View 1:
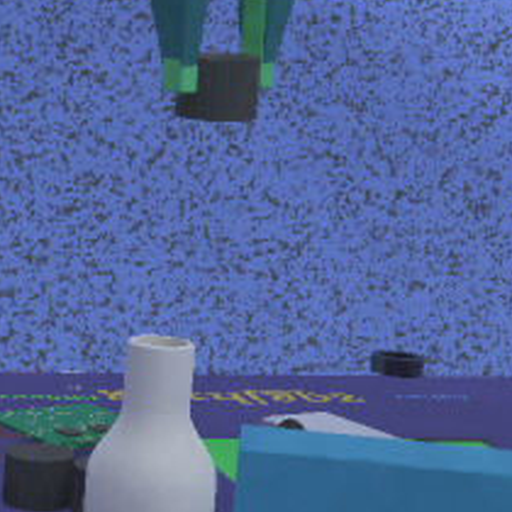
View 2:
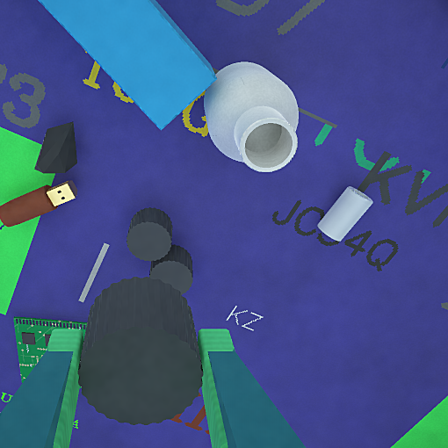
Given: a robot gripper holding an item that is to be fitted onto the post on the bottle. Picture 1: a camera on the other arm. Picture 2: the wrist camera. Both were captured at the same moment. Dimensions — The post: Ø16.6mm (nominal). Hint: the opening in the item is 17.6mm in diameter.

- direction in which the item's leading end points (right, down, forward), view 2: [0.00, -0.37, 0.93]
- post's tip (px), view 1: (161, 341)
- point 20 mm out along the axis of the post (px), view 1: (167, 260)
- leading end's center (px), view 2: (140, 322)
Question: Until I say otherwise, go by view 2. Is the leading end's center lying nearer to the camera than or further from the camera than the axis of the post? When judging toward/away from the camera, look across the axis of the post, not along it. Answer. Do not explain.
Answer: further
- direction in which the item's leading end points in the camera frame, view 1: [-0.03, 0.96, 0.26]
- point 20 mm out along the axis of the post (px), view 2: (282, 169)
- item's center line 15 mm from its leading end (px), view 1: (219, 59)
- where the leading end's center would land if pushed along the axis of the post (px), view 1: (200, 319)
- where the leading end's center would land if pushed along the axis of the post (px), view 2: (156, 209)
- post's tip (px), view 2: (268, 146)
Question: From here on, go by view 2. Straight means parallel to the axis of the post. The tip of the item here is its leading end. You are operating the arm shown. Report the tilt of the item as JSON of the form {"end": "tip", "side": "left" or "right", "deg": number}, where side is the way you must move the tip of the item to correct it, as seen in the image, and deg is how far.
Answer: {"end": "tip", "side": "right", "deg": 6}
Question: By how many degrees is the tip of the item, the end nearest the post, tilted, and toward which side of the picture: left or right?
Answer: 6° to the left
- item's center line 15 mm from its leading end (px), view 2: (140, 374)
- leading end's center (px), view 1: (216, 116)
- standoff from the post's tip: 54.6 mm
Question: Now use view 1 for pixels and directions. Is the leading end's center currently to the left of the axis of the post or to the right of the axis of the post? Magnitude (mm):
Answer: right, 9.5 mm
